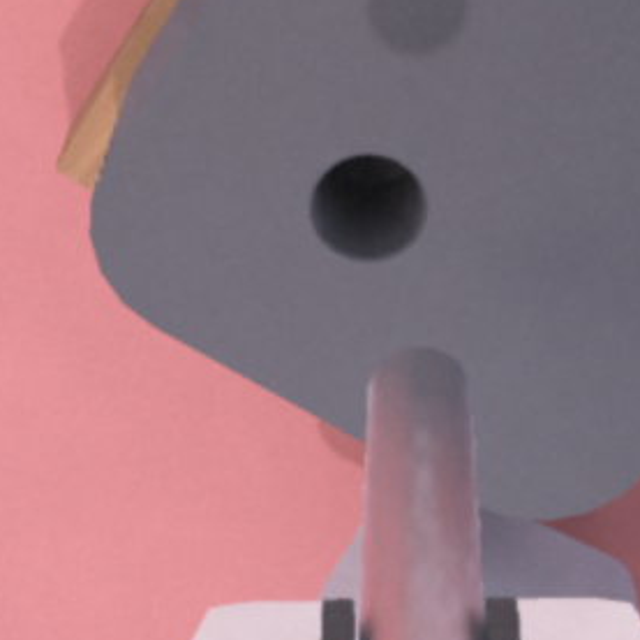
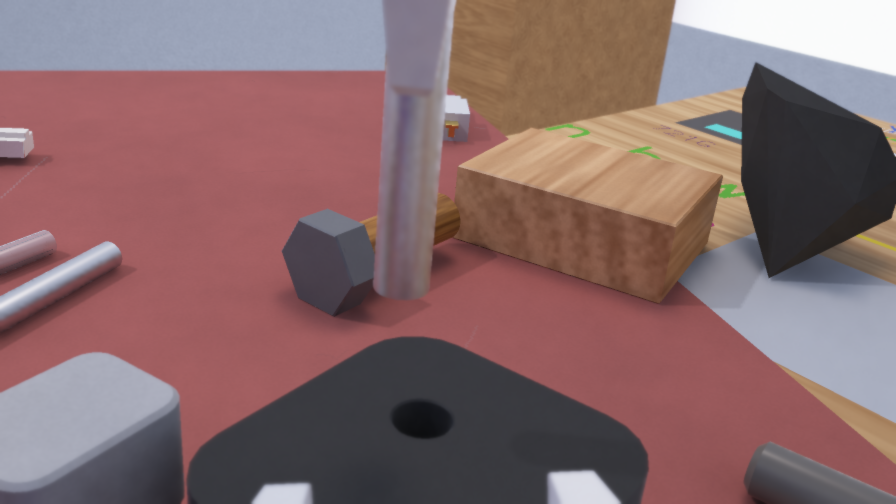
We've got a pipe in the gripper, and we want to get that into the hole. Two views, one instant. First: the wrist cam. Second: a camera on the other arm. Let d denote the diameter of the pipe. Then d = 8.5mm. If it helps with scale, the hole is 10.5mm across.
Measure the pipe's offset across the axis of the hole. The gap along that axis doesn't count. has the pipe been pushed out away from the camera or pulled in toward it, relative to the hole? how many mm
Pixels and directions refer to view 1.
pushed out away from the camera, 4.8 mm

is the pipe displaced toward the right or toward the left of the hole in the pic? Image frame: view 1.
toward the right
